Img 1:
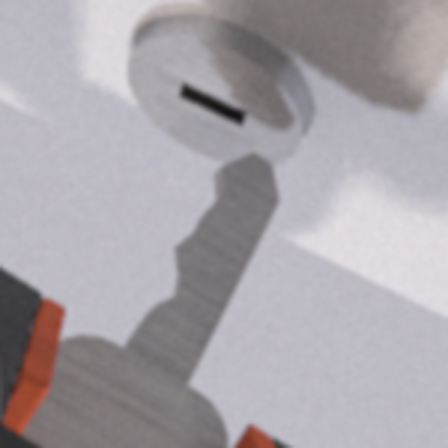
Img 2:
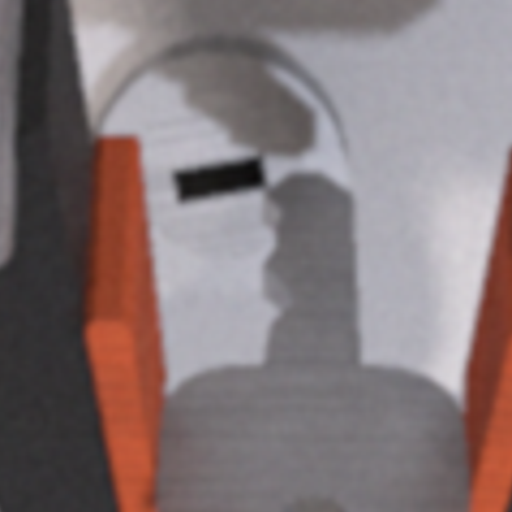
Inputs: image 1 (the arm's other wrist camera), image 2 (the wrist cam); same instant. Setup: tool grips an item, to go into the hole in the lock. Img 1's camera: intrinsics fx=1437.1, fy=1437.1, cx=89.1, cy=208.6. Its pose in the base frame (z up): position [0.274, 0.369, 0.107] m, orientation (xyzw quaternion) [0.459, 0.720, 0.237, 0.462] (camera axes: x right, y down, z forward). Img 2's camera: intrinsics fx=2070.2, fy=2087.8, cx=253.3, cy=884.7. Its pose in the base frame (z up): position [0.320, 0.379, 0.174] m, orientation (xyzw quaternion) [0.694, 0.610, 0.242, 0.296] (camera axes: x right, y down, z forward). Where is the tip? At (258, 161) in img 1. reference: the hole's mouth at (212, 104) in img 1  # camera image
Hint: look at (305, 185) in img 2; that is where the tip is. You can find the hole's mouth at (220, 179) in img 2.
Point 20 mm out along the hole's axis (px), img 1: (121, 267)
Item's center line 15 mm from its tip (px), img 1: (190, 293)
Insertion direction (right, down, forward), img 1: [0.45, -0.77, 0.46]
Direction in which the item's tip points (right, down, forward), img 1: [0.45, -0.81, 0.38]
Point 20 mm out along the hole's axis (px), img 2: (209, 320)
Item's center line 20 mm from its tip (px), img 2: (309, 356)
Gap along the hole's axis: 4 mm
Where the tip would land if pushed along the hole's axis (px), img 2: (306, 161)
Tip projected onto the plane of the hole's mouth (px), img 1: (274, 132)
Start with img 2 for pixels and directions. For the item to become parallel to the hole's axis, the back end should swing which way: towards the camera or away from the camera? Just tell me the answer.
Towards
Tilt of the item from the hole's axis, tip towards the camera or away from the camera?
Towards
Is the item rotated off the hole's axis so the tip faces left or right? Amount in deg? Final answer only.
1 degree left
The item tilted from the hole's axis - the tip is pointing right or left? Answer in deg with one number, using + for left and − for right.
1
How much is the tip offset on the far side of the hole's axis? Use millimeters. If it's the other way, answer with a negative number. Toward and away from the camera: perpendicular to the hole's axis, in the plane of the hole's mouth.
-2
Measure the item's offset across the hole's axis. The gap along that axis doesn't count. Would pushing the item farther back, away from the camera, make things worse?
No
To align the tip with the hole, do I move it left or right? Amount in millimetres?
6 mm left
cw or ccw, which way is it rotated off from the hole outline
cw
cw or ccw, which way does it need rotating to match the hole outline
ccw
